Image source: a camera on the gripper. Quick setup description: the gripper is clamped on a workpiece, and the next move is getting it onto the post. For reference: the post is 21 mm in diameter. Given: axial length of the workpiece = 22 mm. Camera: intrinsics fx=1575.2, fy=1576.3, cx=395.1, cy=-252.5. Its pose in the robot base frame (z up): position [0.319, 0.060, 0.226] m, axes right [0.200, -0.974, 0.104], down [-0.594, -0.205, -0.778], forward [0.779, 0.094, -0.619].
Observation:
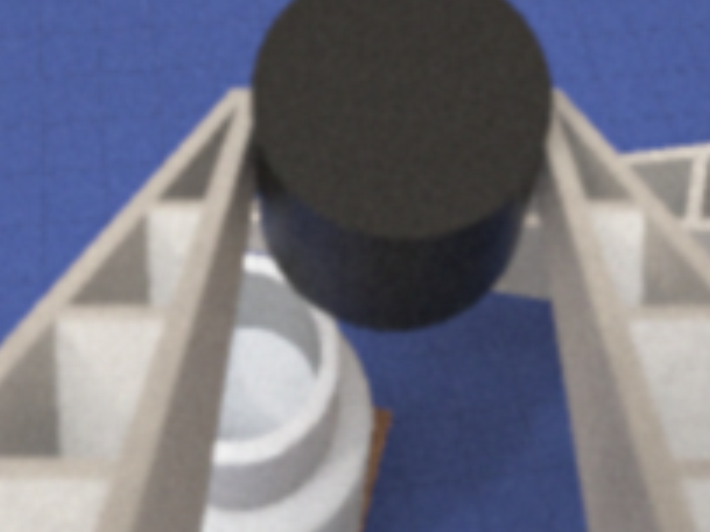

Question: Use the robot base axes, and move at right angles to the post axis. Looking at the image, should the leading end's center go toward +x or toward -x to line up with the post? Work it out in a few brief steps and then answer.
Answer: Move to the right ≈ -14.5 mm, along [0.23, -0.97, 0.06]
Move away from the viewer ≈ -4.6 mm, along [0.94, 0.24, 0.23]
x: -14.5 × 0.23 + -4.6 × 0.94 = -7.7 mm
Answer: -x

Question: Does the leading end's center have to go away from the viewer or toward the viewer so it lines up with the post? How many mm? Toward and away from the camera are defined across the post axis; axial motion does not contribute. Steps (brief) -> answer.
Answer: Leading end at (391, 197), post at (237, 353)
Gap along the axis ≈ 28.9 mm
Pushed straight on, it lands at (378, 307)
Its miss has a component of 45.0 px away from the viewer
Scale that way ≈ 9.84 px/mm
Offset = 45.0 / 9.84 = 4.6 mm
Answer: toward, 4.6 mm

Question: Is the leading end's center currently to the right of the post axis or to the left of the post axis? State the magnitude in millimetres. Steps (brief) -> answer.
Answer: Leading end at (391, 197), post at (237, 353)
Gap along the axis ≈ 28.9 mm
Pushed straight on, it lands at (378, 307)
Its miss has a component of 141.1 px to the right
Scale that way ≈ 9.71 px/mm
Offset = 141.1 / 9.71 = 14.5 mm
Answer: right, 14.5 mm

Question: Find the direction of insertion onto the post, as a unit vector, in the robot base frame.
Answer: [0.23, -0.01, -0.97]

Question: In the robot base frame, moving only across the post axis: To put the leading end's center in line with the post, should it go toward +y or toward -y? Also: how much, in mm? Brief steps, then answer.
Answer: Move to the right ≈ -14.5 mm, along [0.23, -0.97, 0.06]
Move away from the viewer ≈ -4.6 mm, along [0.94, 0.24, 0.23]
y: -14.5 × -0.97 + -4.6 × 0.24 = 13.0 mm
Answer: +y, 13.0 mm

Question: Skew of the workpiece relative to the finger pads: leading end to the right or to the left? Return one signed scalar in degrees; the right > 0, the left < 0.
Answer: -2

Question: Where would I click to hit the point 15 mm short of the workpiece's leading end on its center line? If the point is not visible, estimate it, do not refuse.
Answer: (398, 126)

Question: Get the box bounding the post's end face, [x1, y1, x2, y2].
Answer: [137, 256, 335, 457]

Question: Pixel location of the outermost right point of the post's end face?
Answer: (336, 352)

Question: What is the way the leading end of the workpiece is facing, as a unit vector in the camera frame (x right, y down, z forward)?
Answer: [-0.04, 0.62, 0.79]

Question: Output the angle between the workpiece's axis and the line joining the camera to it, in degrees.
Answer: 22 degrees

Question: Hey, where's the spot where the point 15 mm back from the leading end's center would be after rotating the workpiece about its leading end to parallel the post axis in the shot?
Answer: (399, 125)

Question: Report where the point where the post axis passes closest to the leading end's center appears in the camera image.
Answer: (226, 248)
